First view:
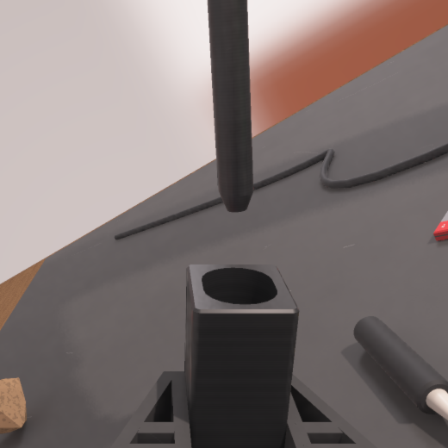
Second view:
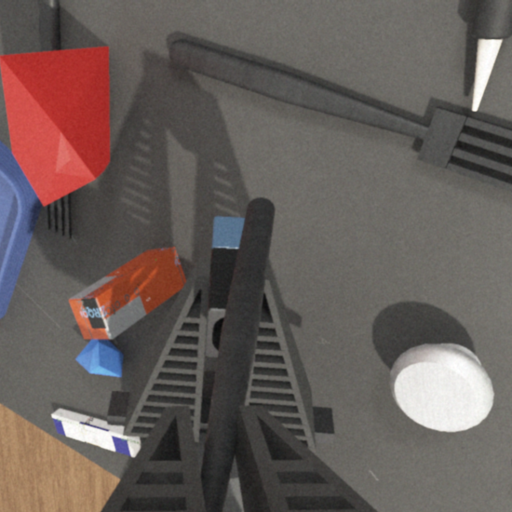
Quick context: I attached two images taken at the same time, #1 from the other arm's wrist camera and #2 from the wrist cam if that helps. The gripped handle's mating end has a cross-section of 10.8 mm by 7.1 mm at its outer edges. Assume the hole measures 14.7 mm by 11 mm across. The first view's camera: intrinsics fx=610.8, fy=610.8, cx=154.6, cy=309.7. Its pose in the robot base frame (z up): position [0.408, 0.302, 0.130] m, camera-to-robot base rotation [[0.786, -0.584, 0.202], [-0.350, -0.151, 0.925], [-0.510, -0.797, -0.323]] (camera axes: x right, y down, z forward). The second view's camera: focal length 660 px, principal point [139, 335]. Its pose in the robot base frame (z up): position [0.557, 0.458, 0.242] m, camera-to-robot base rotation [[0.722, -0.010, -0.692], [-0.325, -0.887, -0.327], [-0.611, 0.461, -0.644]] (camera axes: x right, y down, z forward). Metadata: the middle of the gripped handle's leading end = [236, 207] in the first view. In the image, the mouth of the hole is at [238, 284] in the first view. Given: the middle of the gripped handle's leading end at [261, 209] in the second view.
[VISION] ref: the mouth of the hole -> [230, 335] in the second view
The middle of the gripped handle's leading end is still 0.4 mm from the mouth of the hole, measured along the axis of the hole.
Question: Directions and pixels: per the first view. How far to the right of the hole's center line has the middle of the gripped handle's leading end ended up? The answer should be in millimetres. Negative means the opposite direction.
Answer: -1.2

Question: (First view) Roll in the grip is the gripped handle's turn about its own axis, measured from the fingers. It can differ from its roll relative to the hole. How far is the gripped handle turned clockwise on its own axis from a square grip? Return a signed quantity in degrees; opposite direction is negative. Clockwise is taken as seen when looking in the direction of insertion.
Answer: -1

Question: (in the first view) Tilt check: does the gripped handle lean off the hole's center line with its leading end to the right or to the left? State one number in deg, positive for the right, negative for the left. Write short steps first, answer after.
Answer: Leading end at [236, 207]
30 mm back along its center line: [229, 58]
If it were straight, that would be at [244, 57]
The difference has a component of 15.1 px to the left
At about 5.17 px/mm, that's 15.1 / 5.17 = 2.9 mm
Its back end leans asin(2.9 / 30) = 6° that way, so its leading end points to the right
Answer: 6

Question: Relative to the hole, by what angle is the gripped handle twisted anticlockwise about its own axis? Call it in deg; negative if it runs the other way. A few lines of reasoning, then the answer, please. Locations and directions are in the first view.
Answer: Across its leading end, its midline runs from [226, 208] to [246, 206]
Matched to the hole, that would run from [226, 208] to [246, 206]
So it's rolled about 0°
Answer: 0

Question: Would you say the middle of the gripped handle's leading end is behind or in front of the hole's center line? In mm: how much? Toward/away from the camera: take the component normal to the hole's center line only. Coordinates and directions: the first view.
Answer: Behind, 43.0 mm

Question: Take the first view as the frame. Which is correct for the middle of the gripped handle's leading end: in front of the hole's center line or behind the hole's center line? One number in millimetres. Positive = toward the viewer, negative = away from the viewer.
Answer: -43.0

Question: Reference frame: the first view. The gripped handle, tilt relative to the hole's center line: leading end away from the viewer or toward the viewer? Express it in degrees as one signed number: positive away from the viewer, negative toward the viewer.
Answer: 2

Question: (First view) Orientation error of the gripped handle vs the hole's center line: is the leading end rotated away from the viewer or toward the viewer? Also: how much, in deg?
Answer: Away, 2°
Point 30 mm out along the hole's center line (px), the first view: [251, 73]
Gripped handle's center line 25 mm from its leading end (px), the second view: [252, 259]
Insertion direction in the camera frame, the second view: [0.12, -0.61, 0.78]
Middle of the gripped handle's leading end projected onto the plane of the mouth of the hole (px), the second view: [261, 208]
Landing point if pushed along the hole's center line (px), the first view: [236, 209]
